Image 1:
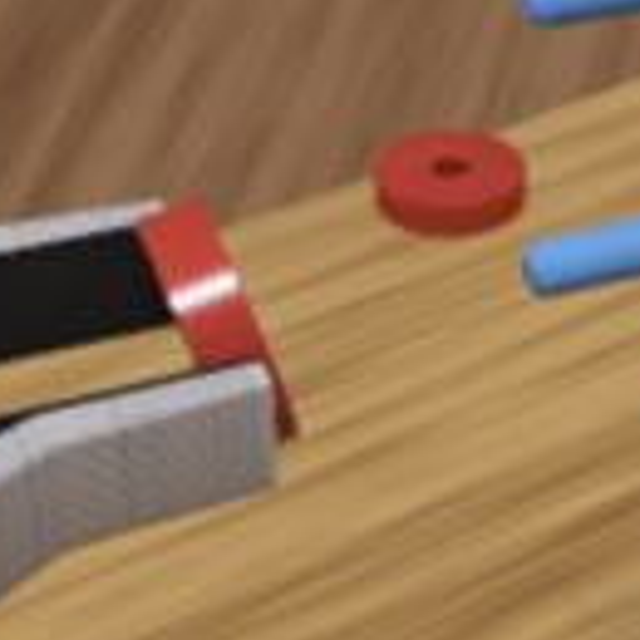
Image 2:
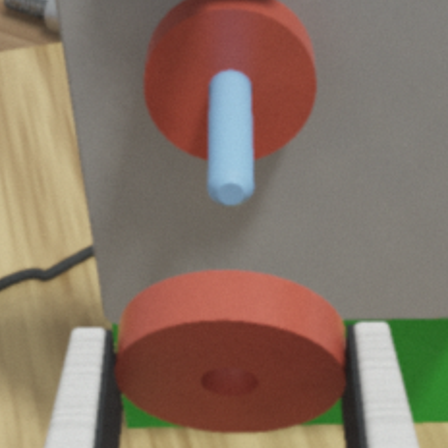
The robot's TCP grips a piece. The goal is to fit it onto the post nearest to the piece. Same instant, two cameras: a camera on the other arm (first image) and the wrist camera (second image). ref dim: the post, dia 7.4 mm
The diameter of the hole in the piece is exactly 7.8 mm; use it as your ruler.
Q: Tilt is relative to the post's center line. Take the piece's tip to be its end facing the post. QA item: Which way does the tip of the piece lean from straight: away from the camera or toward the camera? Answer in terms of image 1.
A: The tip leans 11° toward the camera.
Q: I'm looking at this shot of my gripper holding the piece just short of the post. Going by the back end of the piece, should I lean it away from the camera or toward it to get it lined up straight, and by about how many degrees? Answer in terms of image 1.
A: Toward the camera, 11°
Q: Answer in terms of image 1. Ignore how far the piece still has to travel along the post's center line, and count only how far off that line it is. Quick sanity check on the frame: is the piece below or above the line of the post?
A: Above
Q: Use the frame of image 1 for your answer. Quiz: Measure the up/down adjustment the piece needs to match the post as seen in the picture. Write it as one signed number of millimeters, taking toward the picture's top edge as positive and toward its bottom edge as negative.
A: -2.3 mm
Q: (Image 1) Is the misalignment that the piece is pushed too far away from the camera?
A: No
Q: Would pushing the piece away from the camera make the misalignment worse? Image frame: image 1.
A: No
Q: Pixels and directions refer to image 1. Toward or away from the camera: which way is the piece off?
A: Toward the camera
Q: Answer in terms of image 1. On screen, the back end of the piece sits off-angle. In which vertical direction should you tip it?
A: Up
